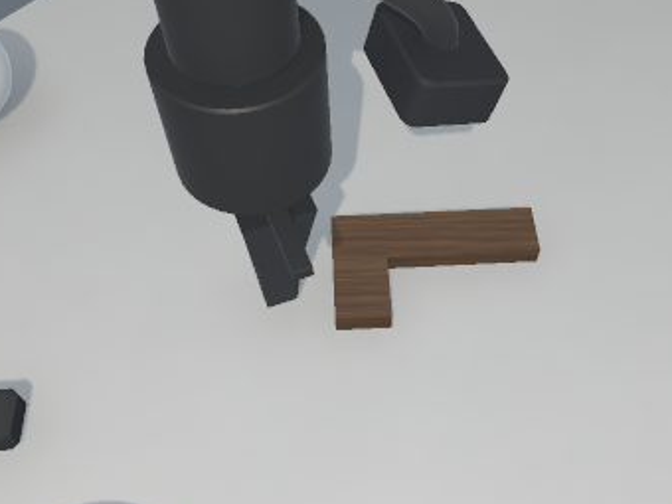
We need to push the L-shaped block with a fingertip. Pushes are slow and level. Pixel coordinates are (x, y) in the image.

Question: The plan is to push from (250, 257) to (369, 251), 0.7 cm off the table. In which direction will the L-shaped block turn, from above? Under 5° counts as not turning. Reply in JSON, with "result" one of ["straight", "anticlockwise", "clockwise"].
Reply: {"result": "straight"}
